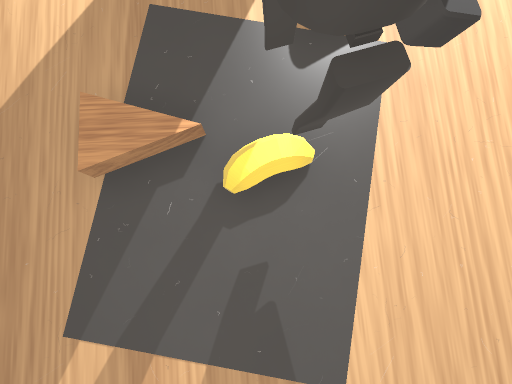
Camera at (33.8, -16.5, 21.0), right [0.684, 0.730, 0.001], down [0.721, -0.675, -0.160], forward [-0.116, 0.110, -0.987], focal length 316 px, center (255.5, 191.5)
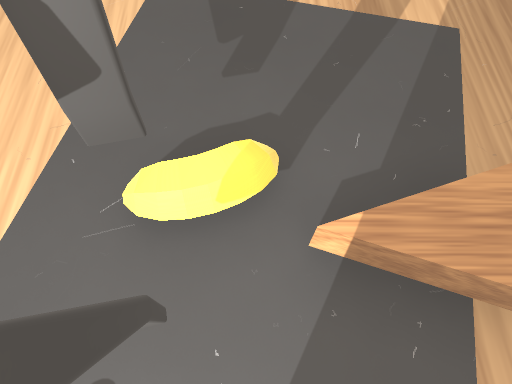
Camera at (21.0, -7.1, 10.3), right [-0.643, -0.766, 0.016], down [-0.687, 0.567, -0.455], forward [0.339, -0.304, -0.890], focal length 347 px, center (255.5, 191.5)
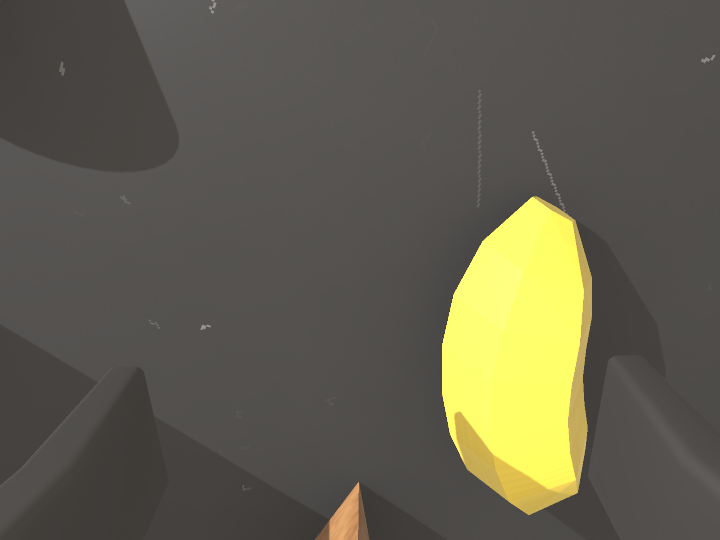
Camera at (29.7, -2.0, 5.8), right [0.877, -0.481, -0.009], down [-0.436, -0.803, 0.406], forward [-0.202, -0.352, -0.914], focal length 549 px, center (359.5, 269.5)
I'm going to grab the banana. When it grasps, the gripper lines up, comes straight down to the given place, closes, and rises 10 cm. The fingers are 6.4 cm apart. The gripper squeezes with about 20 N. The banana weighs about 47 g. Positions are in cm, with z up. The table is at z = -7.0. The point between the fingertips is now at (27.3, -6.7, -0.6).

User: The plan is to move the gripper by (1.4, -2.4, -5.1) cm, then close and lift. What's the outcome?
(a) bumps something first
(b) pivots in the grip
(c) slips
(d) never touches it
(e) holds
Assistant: e

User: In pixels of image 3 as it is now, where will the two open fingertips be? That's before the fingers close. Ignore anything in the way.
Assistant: (336, 337) and (602, 330)

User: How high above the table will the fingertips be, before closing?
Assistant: 1.3 cm
